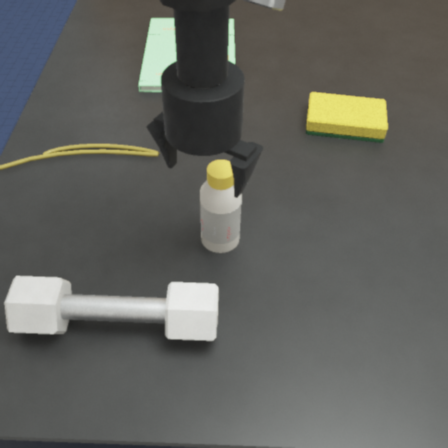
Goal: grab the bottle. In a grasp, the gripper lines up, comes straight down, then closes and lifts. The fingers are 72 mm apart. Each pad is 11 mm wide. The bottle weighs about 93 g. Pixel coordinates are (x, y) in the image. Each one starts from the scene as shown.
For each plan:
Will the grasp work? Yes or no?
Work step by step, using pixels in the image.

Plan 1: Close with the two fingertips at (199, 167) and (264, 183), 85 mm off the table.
Way in: clear.
The fingers overlap it by 20 mm from their tips.
They meet a corner or a slope.
That's too steep for friction to hold.
Answer: No

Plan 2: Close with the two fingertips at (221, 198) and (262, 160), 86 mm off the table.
Way in: clear.
The fingers overlap it by 18 mm from their tips.
They only catch its edge, so the first finger pushes it aside.
Answer: No

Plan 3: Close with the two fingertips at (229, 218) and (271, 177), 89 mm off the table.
Way in: clear.
Between the pads: nothing. They close 18 mm to the side of it.
Answer: No

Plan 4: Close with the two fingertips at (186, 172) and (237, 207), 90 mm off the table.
Way in: clear.
The fingers overlap it by 15 mm from their tips.
They meet a corner or a slope.
That's too steep for friction to hold.
Answer: No

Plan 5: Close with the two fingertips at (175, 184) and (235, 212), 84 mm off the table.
Way in: clear.
Between the pads: nothing. They close 5 mm to the side of it.
Answer: No
